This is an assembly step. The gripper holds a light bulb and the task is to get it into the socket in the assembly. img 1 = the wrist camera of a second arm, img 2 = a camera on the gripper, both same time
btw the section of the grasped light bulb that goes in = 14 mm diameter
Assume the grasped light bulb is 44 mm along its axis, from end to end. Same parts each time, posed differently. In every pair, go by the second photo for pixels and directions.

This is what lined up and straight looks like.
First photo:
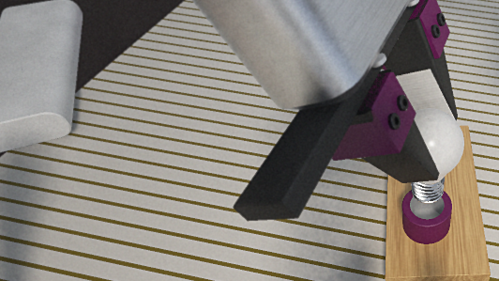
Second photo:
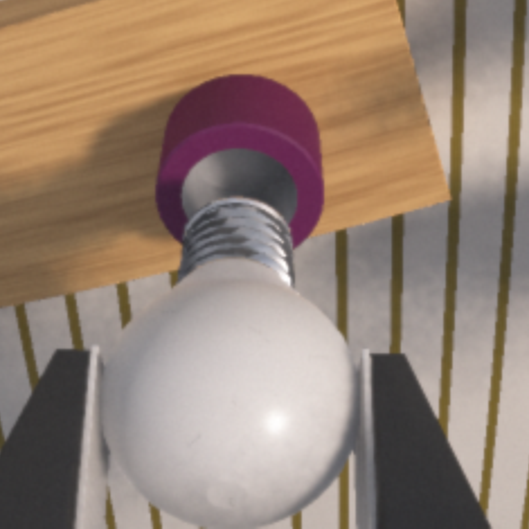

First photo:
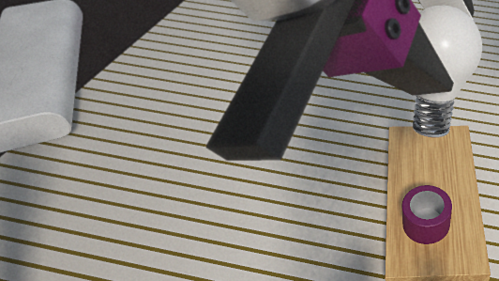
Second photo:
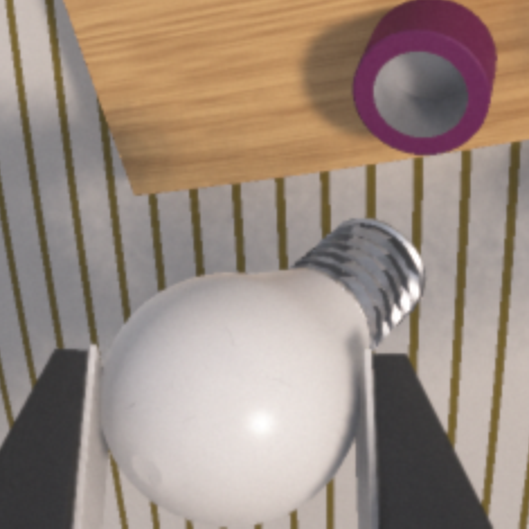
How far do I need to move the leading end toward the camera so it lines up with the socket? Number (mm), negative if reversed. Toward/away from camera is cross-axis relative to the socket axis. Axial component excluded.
-1.3

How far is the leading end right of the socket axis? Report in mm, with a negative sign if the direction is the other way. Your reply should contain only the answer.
1.6
